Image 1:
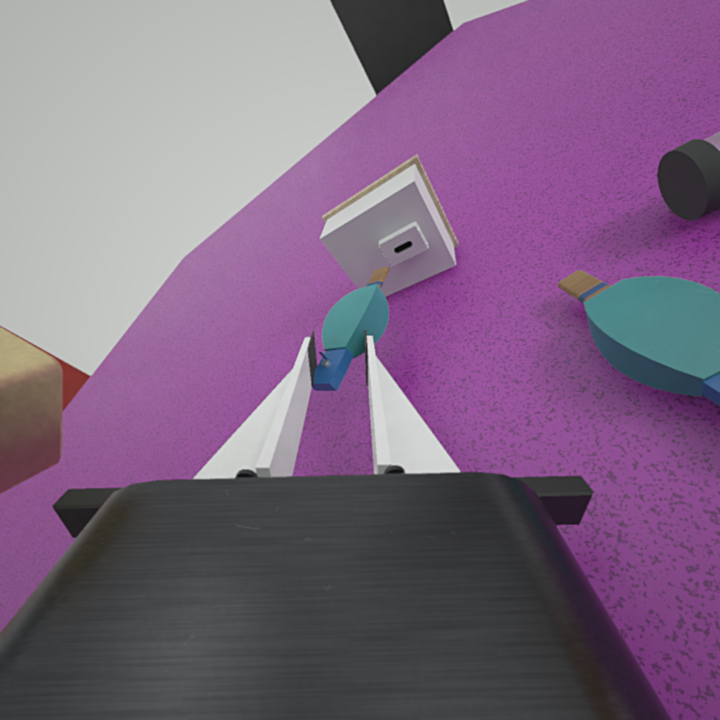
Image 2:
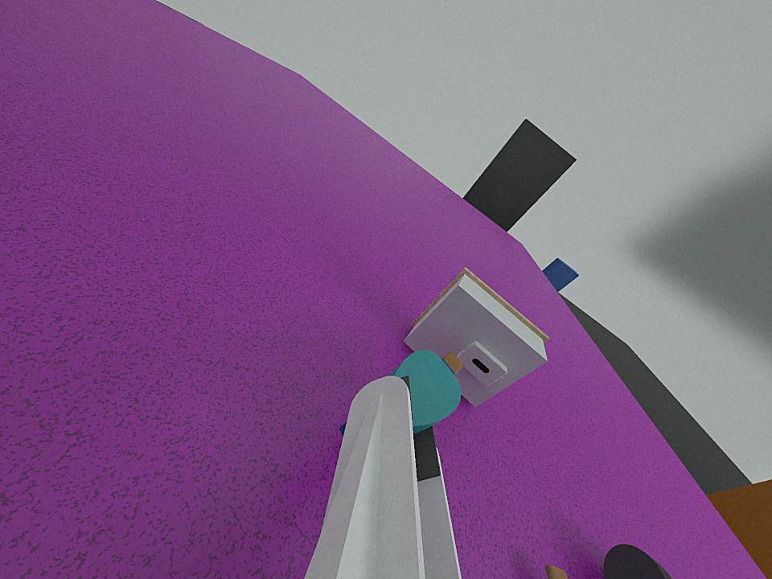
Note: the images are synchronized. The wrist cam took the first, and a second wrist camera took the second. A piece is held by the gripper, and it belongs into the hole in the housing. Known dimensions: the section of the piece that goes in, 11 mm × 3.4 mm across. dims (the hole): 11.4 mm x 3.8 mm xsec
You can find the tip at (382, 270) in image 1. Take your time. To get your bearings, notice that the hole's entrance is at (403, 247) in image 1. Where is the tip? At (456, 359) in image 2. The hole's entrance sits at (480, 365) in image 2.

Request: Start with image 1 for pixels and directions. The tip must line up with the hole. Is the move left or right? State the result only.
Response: Right
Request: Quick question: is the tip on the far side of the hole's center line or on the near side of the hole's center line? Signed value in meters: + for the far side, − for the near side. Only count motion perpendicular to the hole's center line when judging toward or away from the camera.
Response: 0.0105
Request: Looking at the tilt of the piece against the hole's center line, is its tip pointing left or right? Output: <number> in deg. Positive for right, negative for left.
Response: 14
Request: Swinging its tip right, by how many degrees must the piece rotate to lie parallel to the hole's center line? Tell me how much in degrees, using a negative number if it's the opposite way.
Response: -14
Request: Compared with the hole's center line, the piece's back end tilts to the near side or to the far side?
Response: Far side
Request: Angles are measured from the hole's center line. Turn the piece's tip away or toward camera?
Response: away
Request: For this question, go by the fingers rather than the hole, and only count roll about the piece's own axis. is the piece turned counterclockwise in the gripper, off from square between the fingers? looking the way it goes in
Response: yes
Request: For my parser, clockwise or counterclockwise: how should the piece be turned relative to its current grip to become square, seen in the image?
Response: clockwise
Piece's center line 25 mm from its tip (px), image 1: (367, 298)
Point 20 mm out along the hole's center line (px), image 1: (401, 266)
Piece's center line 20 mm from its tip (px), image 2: (441, 371)
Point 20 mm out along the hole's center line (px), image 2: (477, 387)
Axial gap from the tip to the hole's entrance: 0.0097 m
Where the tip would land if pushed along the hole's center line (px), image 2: (458, 350)
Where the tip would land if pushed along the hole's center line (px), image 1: (383, 261)
